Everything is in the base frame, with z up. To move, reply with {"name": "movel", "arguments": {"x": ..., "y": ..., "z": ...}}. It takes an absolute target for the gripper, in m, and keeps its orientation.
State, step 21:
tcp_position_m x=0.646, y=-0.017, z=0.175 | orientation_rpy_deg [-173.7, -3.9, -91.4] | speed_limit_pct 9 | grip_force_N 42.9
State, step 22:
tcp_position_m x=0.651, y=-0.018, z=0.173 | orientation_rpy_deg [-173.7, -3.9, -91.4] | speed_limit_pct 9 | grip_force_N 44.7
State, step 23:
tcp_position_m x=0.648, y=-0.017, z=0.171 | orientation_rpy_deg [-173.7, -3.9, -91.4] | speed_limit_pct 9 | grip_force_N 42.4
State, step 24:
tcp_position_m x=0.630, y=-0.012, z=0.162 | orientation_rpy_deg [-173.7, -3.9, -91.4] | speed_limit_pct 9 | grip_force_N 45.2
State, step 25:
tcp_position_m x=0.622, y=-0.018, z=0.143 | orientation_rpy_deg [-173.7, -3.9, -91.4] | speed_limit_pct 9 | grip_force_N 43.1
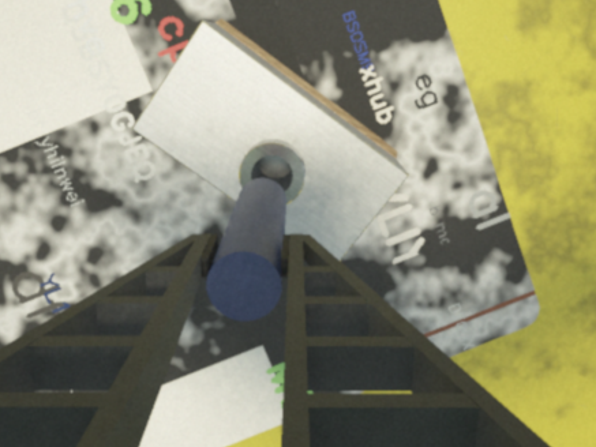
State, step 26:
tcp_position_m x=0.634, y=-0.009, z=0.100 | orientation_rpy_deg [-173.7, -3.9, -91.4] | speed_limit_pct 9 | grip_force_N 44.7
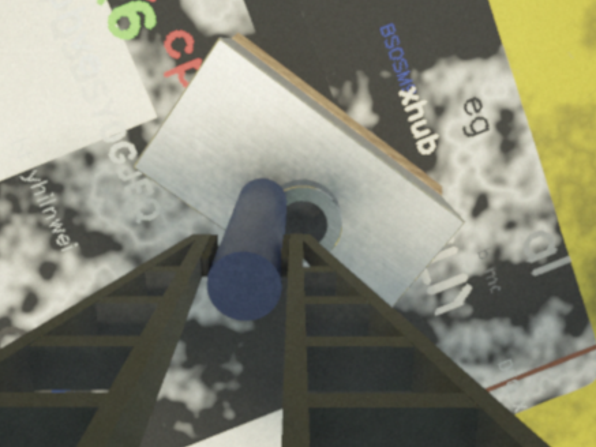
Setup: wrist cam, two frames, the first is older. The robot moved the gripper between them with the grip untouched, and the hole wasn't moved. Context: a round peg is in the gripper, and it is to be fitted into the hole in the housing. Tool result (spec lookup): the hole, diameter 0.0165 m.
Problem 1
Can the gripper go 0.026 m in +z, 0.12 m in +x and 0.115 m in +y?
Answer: {"name": "movel", "arguments": {"x": 0.754, "y": 0.106, "z": 0.126}}

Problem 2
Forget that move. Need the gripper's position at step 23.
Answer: x=0.648, y=-0.017, z=0.171
